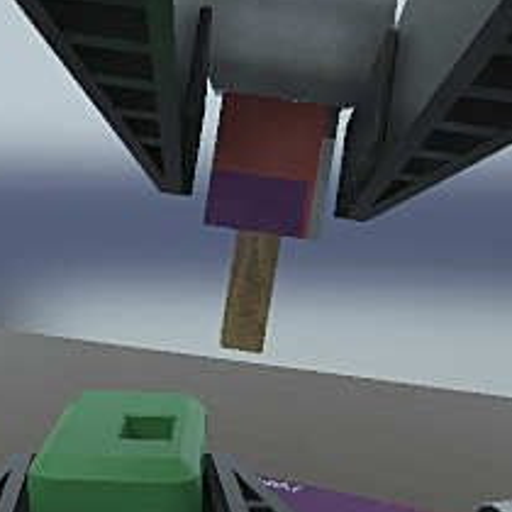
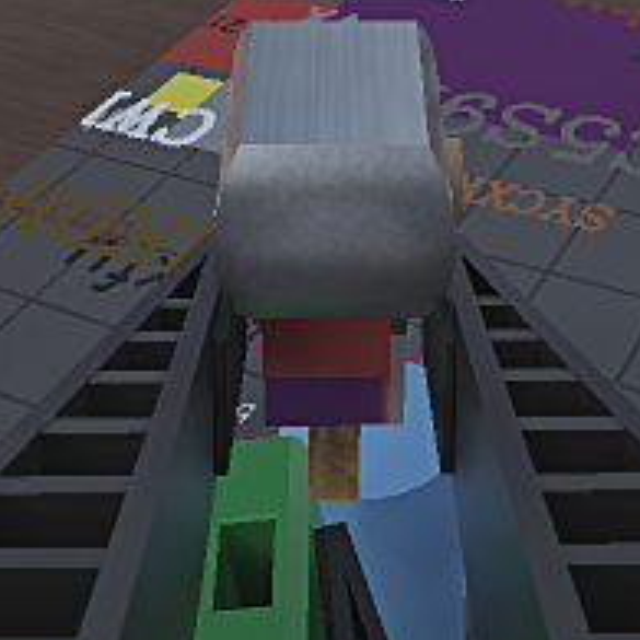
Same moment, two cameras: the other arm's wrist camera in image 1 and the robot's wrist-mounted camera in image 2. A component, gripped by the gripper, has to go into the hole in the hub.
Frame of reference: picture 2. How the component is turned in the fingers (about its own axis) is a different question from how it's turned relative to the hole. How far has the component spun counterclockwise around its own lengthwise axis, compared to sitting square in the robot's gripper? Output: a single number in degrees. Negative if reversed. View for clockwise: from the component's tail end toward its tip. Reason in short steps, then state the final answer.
Across its tip, its midline runs from [311, 464] to [357, 464]
Square in the fingers, that would run from [311, 464] to [357, 464]
So it's rolled about 0°
Answer: 0
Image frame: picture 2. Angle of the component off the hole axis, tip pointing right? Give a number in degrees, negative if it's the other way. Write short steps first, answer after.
Tip at [334, 464]
50 mm back along its center line: [334, 126]
If it were straight, that would be at [269, 129]
The difference has a component of 63.0 px right
At about 9.62 px/mm, that's 63.0 / 9.62 = 6.5 mm
Its tail end leans asin(6.5 / 50) = 7° that way, so its tip points left
Answer: -7
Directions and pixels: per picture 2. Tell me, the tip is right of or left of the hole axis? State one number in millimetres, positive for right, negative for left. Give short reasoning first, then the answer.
Tip at [334, 464], hole at [244, 561]
Gap along the axis ≈ 11.7 mm
Pushed straight in, it lands at [346, 528]
Its miss has a component of 107.4 px right
Scale that way ≈ 8.04 px/mm
Offset = 107.4 / 8.04 = 13.4 mm
Answer: +13.4
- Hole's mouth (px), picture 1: [147, 425]
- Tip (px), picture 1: [240, 342]
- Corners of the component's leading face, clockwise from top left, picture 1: [221, 332], [259, 338], [260, 353], [220, 347]
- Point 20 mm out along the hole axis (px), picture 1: [148, 286]
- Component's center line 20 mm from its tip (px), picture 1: [262, 203]
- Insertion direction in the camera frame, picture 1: [0.00, 0.99, 0.15]
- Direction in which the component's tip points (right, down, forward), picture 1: [-0.14, 0.98, 0.16]
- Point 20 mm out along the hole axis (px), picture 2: [215, 448]
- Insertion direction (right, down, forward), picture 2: [0.12, 0.85, 0.51]
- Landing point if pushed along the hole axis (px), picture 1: [238, 422]
